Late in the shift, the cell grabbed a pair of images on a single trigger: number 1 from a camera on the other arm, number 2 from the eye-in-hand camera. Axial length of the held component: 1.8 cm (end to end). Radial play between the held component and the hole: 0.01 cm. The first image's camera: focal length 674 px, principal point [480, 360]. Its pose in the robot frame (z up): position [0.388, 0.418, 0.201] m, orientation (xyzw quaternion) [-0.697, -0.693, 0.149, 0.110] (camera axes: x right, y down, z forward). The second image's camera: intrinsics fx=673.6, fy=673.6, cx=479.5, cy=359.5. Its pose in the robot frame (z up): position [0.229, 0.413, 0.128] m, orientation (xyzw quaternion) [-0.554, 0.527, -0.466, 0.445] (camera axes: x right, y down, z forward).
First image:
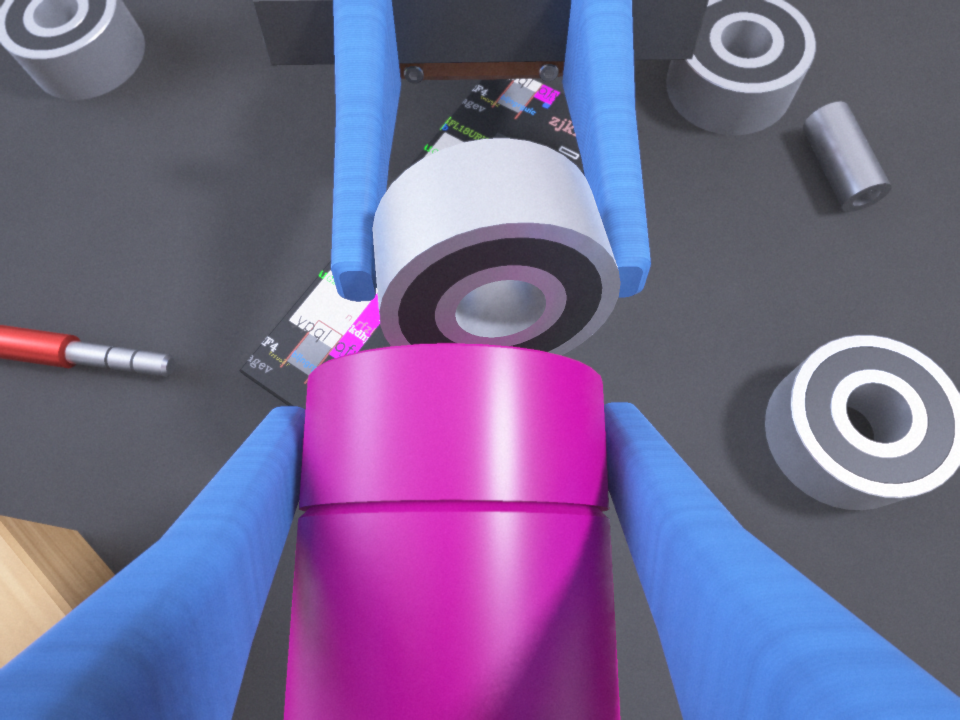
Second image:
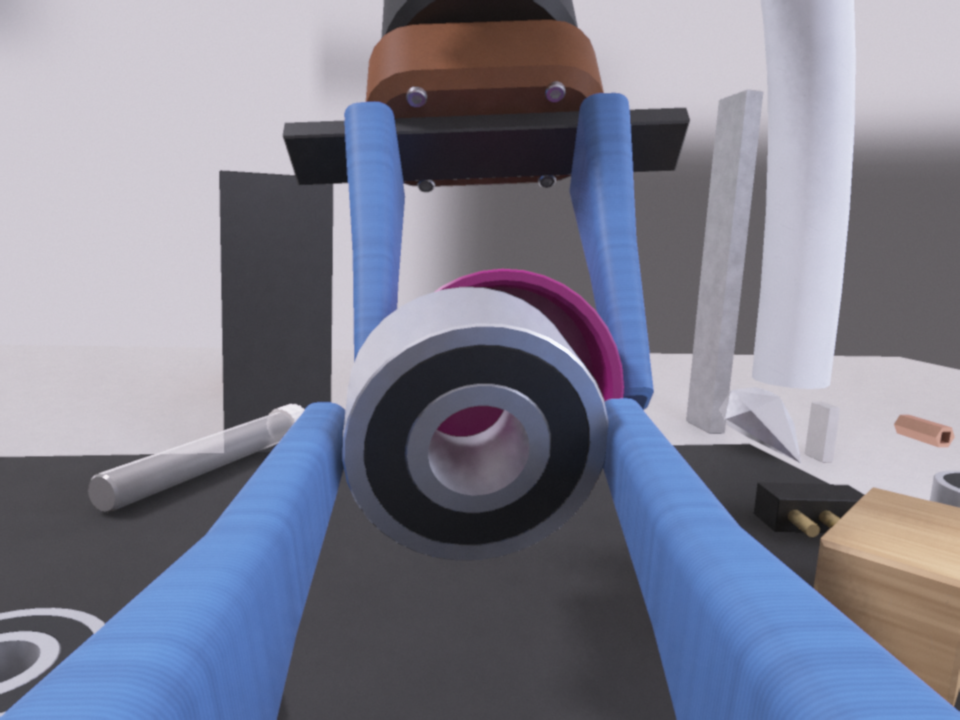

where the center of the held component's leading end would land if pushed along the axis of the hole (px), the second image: [466, 389]
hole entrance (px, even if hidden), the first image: [456, 385]
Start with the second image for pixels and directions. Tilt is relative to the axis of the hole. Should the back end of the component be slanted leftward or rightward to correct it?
It should be slanted leftward.
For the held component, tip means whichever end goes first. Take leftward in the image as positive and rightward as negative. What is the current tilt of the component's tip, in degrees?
8°
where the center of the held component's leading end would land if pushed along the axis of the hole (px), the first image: [501, 385]
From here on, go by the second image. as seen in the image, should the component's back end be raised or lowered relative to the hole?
it should be raised.
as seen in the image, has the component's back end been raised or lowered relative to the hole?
it's been lowered.
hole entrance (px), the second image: [504, 389]
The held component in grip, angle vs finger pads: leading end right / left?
left
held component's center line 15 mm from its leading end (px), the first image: [487, 242]
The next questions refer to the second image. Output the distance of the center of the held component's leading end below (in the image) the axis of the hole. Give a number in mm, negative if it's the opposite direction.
0.0
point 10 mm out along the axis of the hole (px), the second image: [506, 396]
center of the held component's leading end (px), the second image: [464, 398]
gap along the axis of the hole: 12.5 mm
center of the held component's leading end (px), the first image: [501, 310]
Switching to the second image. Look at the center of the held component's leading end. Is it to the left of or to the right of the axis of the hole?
left
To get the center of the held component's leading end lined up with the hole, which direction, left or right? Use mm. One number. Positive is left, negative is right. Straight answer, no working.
-7.2
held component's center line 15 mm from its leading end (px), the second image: [476, 440]
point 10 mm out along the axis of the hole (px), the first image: [456, 325]
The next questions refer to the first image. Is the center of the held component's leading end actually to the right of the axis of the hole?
yes
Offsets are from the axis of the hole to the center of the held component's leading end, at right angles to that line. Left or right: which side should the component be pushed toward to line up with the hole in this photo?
left
